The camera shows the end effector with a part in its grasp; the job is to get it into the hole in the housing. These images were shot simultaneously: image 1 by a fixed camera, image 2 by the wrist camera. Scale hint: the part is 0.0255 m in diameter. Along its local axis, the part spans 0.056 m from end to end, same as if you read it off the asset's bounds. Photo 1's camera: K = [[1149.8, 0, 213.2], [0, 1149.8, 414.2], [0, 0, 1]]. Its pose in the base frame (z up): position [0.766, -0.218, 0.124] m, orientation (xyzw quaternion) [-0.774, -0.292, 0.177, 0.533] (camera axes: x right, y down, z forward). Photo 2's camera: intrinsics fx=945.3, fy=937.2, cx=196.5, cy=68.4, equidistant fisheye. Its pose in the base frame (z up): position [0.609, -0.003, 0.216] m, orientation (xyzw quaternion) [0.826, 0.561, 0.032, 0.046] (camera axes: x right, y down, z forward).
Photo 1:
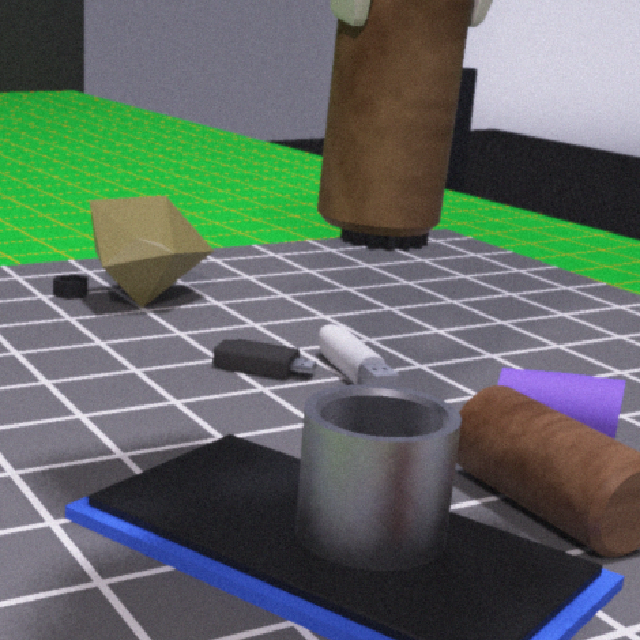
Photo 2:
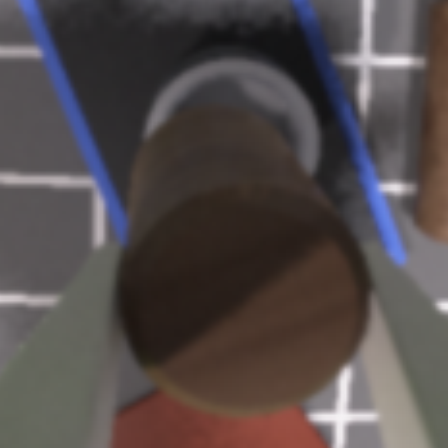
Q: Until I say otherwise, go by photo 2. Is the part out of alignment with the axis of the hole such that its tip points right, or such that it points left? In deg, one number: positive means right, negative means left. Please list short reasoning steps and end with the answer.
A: Tip at (213,182)
50 mm back along its center line: (244,293)
If it were straight, that would be at (222,293)
The difference has a component of 22.1 px right
At about 9.68 px/mm, that's 22.1 / 9.68 = 2.3 mm
Its back end leans asin(2.3 / 50) = 3° that way, so its tip points left
Final answer: -3

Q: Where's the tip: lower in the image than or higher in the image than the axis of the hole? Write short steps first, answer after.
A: Tip at (213,182), hole at (232,145)
Gap along the axis ≈ 41.7 mm
Pushed straight in, it lands at (210,134)
Its miss has a component of 11.1 px up in the image
Scale that way ≈ 4.91 px/mm
Offset = 11.1 / 4.91 = 2.3 mm
Final answer: Higher

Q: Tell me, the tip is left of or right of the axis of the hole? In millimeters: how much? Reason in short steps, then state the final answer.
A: Tip at (213,182), hole at (232,145)
Gap along the axis ≈ 41.7 mm
Pushed straight in, it lands at (210,134)
Its miss has a component of 22.2 px left
Scale that way ≈ 5.05 px/mm
Offset = 22.2 / 5.05 = 4.4 mm
Final answer: Left, 4.4 mm
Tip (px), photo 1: (376,224)
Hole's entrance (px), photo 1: (382,411)
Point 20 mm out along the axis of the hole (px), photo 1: (390,325)
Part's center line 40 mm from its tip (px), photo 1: (402,22)
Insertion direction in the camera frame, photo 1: [-0.04, 0.93, 0.37]
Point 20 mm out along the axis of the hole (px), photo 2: (236,166)
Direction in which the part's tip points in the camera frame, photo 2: [-0.05, -0.11, 0.99]
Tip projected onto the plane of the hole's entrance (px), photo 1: (360,410)

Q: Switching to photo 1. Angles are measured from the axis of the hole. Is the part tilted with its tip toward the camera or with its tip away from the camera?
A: It's tilted 2° with its tip toward the camera.

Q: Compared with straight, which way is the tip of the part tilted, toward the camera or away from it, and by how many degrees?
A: Toward the camera, 2°
